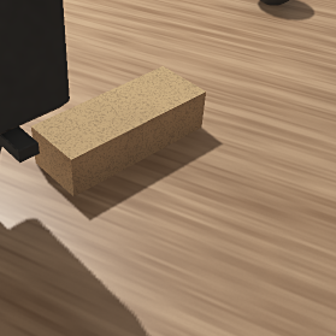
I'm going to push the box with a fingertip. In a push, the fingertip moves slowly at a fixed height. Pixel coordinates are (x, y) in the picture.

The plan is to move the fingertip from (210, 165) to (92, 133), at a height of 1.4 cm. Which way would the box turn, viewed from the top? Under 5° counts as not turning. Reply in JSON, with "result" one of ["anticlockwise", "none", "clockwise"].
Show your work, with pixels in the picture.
In the picture, it goes mostly left.
The center of mass is at (121, 126).
The push's line passes below the center of mass.
Pushing left, below the center of mass, turns it clockwise.
Answer: {"result": "clockwise"}
